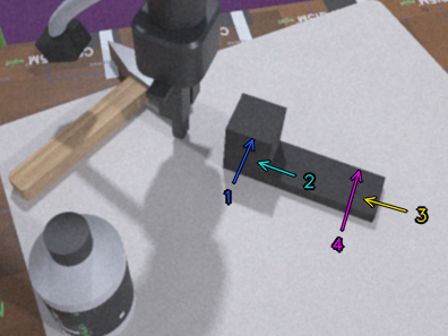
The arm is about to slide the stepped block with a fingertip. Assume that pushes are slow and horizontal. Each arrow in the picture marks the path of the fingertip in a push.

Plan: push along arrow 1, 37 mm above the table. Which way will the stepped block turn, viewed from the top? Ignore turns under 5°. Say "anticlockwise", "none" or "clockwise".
clockwise
